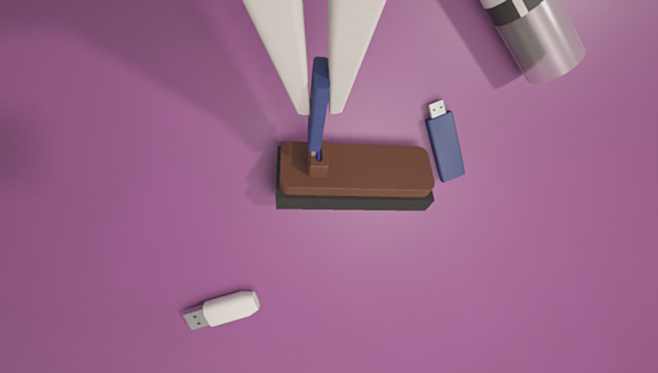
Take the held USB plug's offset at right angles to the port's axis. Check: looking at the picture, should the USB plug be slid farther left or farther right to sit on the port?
Farther right

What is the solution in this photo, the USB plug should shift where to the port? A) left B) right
B

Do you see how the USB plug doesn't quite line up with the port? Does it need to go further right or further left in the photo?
It needs to go further right.

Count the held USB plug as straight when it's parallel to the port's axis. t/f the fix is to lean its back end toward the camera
false
